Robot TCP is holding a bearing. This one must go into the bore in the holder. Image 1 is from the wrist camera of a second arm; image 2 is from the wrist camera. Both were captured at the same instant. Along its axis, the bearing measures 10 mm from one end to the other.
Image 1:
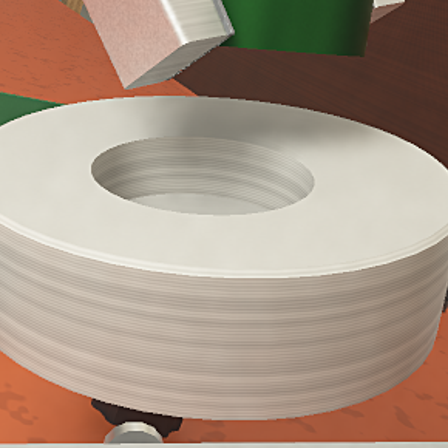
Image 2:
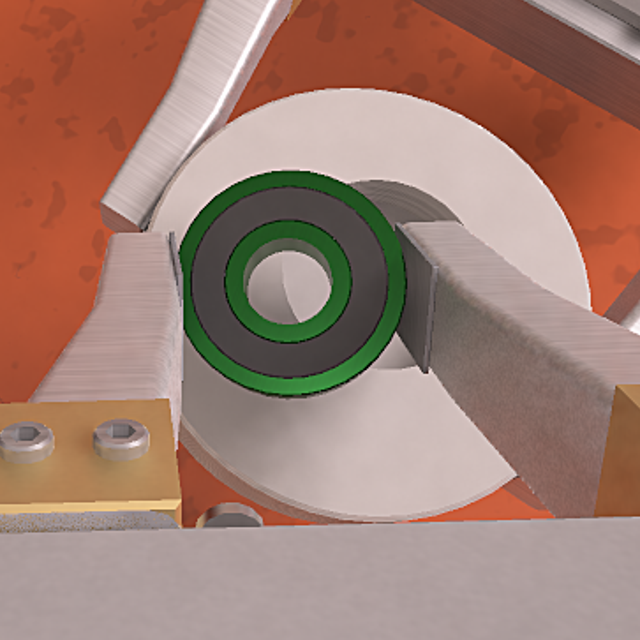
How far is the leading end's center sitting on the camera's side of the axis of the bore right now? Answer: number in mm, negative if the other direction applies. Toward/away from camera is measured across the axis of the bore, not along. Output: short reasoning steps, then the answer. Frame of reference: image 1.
Image 1: leading end at (257, 48), bore at (200, 171)
Image 2: leading end at (288, 291), bore at (381, 272)
Let g be the gap along the axis, d the offset away from image 1's camera, and s the offset to the right in image 1
s ≈ 6.8 mm
In image 1 it looks 20.0 mm out along the axis: 0.94 g + 0.35 d - 0.01 s = 20.0
In image 2 it looks -10.8 mm out along the axis: 0.36 g - 0.93 d + 0.08 s = -10.8
Solving: g = 14.7 mm, d = 17.9 mm
Answer: -17.9

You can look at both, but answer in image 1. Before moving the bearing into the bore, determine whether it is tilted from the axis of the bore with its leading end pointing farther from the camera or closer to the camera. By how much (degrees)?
12 degrees closer

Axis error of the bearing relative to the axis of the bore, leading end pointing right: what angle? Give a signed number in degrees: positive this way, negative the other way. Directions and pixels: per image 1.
-2

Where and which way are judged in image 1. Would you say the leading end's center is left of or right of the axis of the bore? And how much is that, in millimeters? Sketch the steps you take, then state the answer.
Leading end at (257, 48), bore at (200, 171)
Gap along the axis ≈ 14.7 mm
Pushed straight in, it lands at (248, 136)
Its miss has a component of 44.2 px right
Scale that way ≈ 6.52 px/mm
Offset = 44.2 / 6.52 = 6.8 mm
Answer: 6.8 mm right
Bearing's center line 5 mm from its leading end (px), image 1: (261, 15)
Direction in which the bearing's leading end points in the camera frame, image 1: [-0.08, 0.97, 0.24]
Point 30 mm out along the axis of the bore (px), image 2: (436, 211)
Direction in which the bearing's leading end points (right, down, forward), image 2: [0.22, 0.16, 0.96]
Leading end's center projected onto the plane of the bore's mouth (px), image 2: (274, 314)
